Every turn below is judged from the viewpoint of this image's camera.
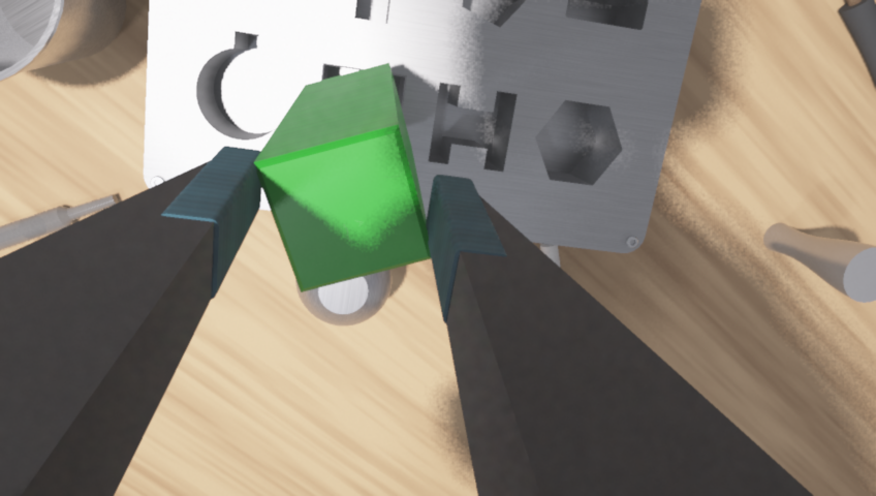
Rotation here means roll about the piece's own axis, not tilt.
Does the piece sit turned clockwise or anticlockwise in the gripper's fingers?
anticlockwise
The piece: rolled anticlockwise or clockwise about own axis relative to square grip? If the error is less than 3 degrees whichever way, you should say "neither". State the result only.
anticlockwise
